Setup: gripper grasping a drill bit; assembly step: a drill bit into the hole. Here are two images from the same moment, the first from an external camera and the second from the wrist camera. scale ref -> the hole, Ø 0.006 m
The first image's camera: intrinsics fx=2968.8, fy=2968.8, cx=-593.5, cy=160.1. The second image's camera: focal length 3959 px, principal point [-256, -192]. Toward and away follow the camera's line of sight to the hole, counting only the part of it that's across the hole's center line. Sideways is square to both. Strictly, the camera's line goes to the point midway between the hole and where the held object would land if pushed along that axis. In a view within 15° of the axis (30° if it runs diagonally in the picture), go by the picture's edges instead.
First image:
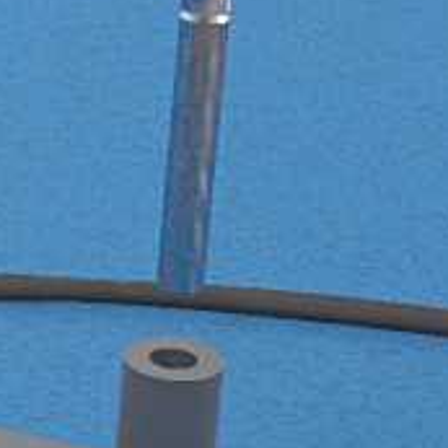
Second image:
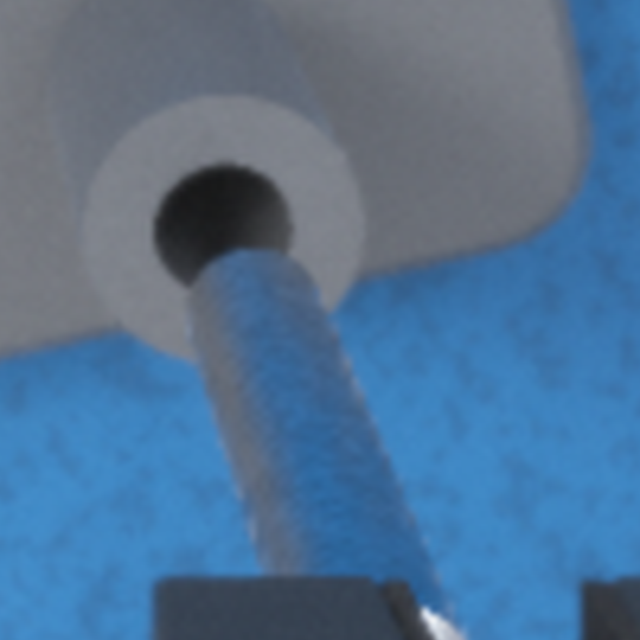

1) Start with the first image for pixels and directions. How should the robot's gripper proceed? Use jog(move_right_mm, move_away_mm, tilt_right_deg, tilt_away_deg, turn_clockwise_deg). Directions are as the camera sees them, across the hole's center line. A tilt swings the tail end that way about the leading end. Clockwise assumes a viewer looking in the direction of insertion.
jog(0.0, 0.1, 0, 0, 0)
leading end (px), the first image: [179, 287]
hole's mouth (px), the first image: [173, 358]
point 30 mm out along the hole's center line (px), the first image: [193, 132]
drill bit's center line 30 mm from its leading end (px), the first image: [200, 55]
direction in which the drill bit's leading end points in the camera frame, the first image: [0.02, 0.92, 0.38]
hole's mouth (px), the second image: [223, 230]
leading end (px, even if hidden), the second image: [252, 309]
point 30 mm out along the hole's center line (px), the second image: [322, 504]
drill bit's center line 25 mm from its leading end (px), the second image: [343, 560]
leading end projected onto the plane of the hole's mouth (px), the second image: [223, 231]
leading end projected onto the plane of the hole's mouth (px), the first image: [173, 358]
